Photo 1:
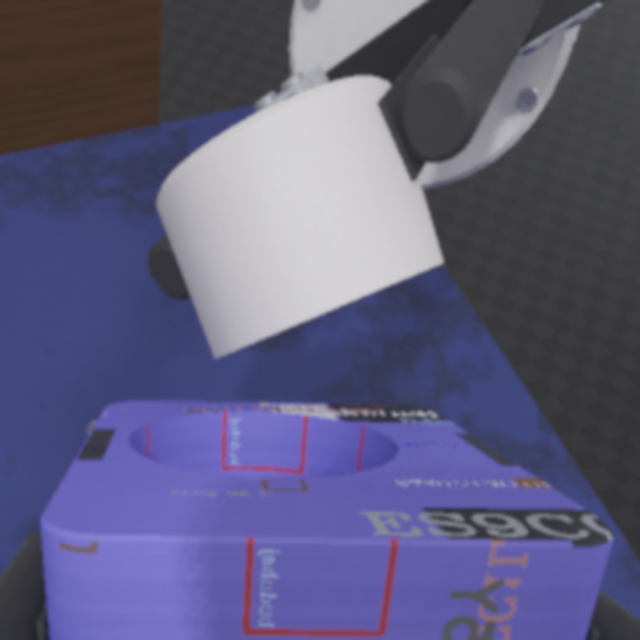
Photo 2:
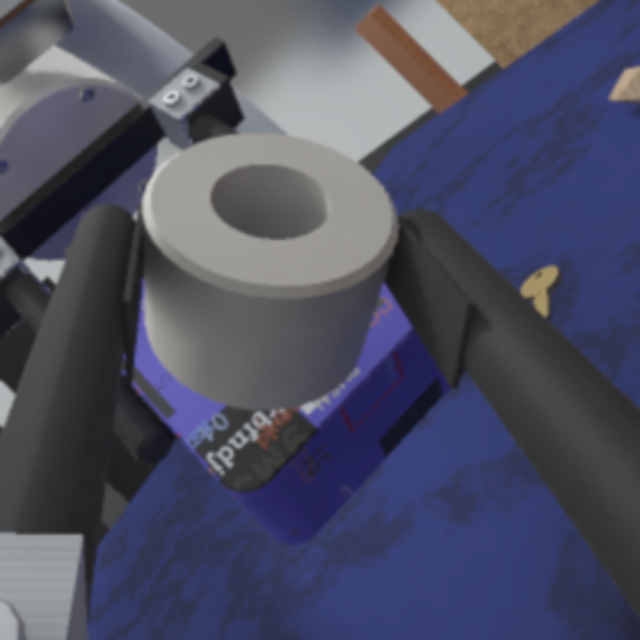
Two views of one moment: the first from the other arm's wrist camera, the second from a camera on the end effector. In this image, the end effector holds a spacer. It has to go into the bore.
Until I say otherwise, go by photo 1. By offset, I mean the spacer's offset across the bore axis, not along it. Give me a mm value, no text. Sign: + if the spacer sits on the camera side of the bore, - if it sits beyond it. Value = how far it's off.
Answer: -16
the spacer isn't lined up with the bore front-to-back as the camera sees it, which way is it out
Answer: back, away from the camera
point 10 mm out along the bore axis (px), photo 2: (254, 261)
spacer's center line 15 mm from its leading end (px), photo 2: (262, 254)
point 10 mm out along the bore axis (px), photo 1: (264, 372)
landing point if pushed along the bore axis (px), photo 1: (314, 418)
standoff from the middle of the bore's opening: 17 mm
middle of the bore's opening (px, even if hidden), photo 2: (269, 288)
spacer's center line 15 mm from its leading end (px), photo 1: (292, 220)
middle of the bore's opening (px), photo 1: (261, 439)
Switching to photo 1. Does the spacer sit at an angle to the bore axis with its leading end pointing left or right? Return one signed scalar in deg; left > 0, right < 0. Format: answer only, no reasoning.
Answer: -24
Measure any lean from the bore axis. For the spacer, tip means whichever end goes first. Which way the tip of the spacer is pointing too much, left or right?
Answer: It points too much to the right.
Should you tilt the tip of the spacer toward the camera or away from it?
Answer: away
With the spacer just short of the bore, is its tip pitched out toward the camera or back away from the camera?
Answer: Out toward the camera
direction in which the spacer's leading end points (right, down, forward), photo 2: [-0.02, 0.75, 0.66]
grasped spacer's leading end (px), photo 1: (323, 313)
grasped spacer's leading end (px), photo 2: (254, 317)
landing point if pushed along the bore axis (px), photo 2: (281, 363)
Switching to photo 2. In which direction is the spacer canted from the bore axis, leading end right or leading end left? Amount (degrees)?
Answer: 24° left
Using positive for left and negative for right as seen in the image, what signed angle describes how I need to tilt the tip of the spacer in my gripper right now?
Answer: -24°
